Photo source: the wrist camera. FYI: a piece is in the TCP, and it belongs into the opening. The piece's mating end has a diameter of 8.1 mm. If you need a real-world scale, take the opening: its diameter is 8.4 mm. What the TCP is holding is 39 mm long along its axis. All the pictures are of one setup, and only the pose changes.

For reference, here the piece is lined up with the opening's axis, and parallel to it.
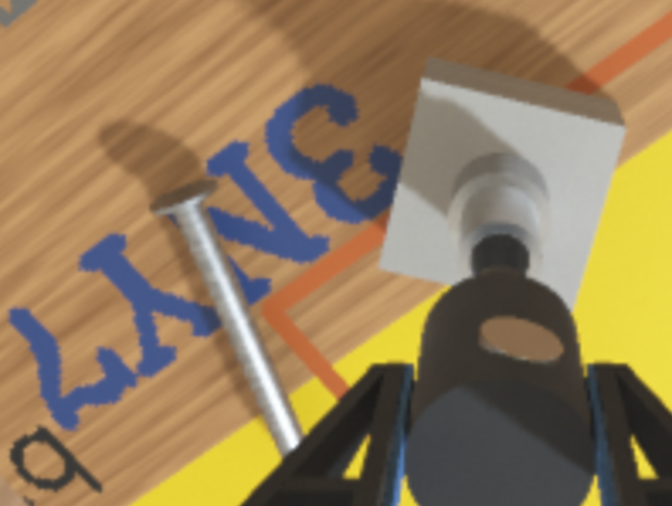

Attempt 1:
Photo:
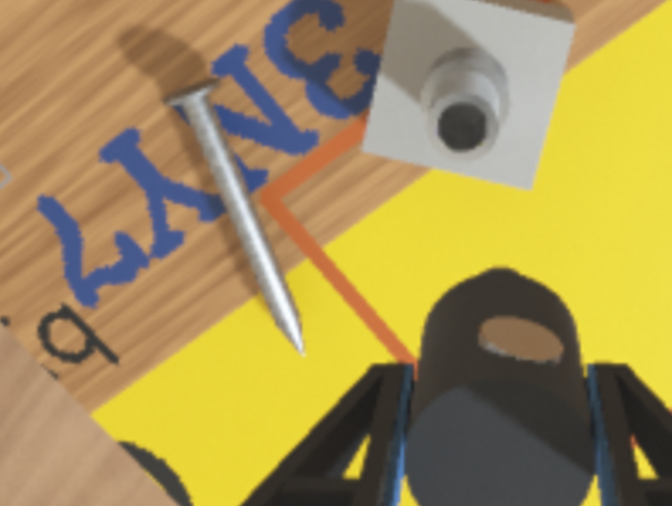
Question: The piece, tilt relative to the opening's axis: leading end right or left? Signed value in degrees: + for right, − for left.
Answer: 0
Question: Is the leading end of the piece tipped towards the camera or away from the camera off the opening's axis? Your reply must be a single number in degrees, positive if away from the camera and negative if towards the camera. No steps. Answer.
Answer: 0
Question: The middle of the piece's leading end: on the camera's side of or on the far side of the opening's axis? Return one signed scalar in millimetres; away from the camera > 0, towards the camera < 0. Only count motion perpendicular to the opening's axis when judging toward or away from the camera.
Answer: 10.0
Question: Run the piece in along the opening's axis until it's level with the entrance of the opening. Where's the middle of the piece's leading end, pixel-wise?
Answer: (499, 186)

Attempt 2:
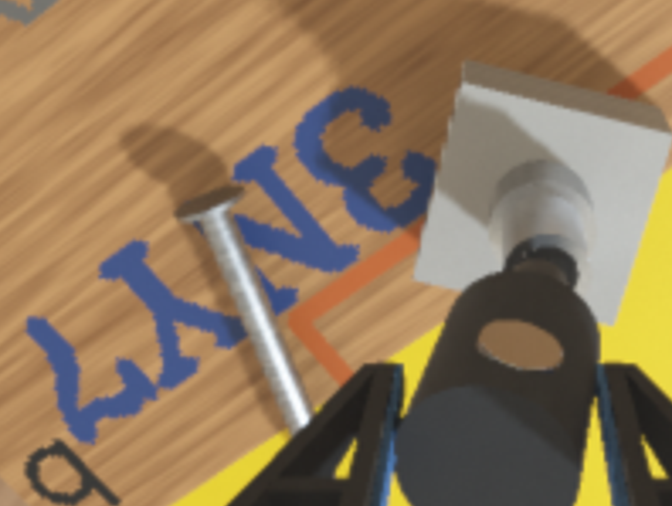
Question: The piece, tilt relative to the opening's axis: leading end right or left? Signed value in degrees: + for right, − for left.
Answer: 10
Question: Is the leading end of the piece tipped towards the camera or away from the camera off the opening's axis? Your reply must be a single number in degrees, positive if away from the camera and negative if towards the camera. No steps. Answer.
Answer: -2
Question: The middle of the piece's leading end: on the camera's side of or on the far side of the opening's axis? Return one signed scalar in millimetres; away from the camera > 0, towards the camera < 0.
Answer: -0.2
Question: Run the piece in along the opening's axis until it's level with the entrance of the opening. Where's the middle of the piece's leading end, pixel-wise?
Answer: (537, 274)

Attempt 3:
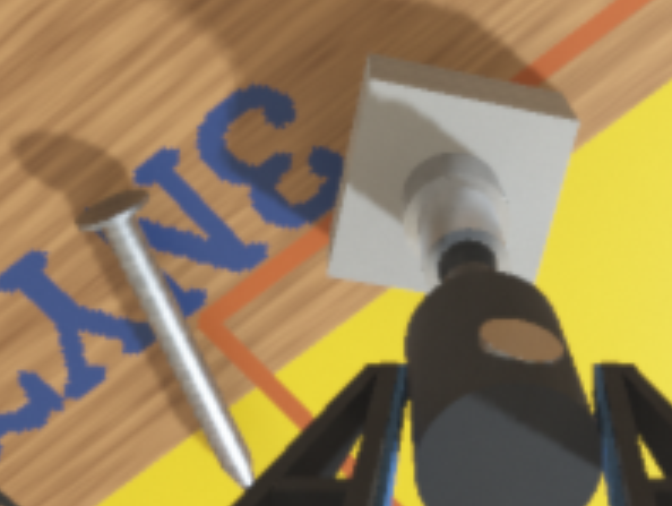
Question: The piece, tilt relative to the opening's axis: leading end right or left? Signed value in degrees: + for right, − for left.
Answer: 0
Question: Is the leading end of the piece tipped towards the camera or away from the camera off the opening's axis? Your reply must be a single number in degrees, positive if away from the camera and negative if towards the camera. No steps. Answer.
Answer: 0
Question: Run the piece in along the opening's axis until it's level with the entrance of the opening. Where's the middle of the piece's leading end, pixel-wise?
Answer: (467, 268)

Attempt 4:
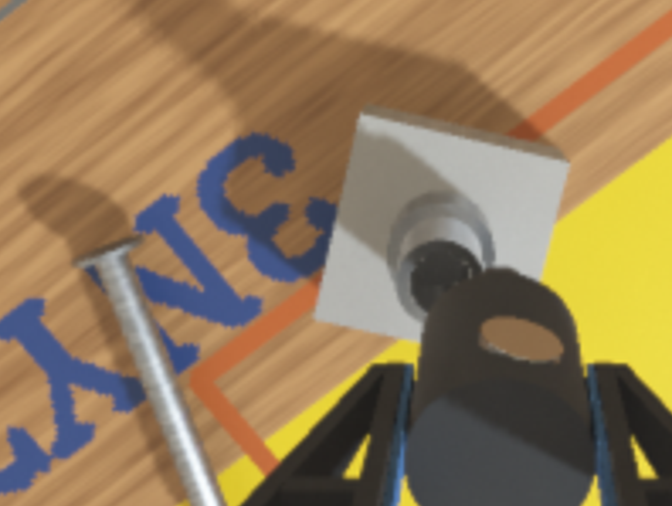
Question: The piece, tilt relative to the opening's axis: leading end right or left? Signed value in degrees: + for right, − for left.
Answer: 3
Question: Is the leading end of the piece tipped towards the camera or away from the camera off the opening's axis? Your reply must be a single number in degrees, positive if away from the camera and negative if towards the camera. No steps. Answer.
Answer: -9
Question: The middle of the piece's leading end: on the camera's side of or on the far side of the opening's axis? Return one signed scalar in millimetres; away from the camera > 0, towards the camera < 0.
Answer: 1.2
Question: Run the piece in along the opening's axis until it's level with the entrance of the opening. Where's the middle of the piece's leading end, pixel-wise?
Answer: (498, 287)

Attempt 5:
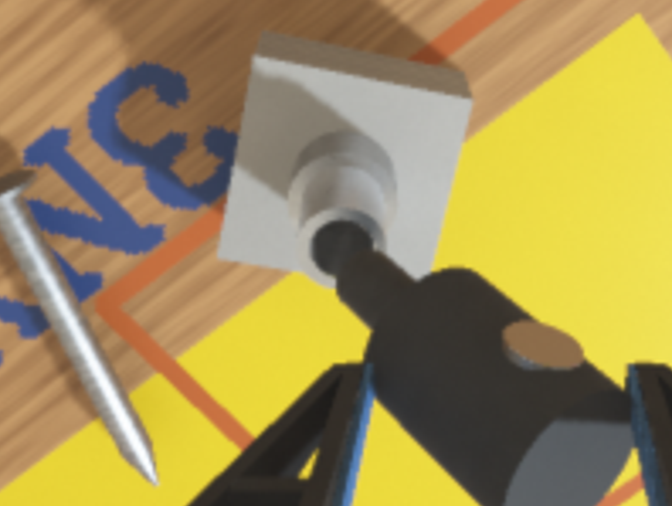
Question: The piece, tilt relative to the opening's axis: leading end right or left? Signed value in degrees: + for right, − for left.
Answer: -33
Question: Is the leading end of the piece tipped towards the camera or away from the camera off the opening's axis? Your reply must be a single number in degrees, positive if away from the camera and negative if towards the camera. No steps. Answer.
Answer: -10
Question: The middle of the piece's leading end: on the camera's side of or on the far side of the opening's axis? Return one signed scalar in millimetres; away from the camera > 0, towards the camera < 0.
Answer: -0.6
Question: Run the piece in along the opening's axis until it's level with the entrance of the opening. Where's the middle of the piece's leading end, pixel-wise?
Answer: (361, 245)

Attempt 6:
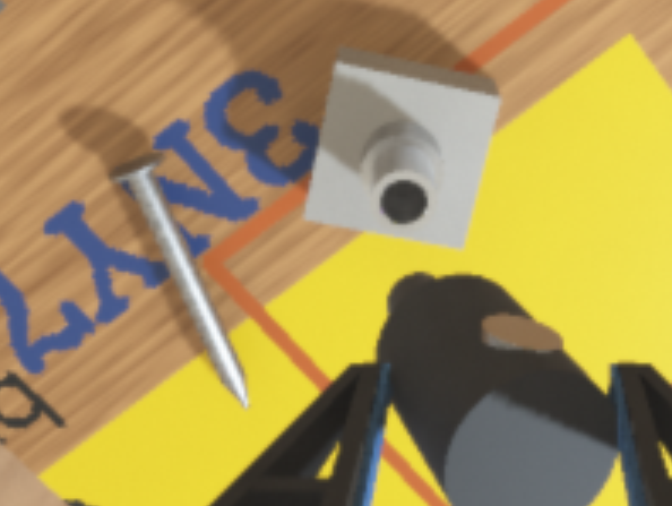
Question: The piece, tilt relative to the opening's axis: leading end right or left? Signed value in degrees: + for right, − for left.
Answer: -16
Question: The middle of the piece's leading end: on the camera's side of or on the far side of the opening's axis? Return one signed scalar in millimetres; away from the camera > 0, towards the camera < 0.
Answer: -6.7
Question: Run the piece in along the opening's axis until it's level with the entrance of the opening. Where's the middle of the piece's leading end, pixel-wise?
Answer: (406, 166)

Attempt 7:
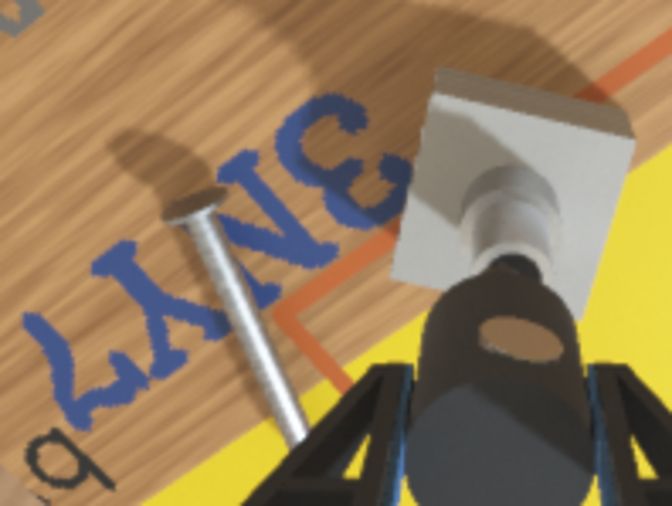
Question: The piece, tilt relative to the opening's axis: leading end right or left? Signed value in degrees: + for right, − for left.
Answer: 0
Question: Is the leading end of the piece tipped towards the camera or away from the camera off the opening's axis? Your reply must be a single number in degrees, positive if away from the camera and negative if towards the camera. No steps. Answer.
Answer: 2
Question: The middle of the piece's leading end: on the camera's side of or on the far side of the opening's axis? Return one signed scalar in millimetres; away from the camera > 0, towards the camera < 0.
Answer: -3.5
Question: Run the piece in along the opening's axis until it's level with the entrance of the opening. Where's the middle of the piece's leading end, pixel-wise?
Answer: (499, 258)
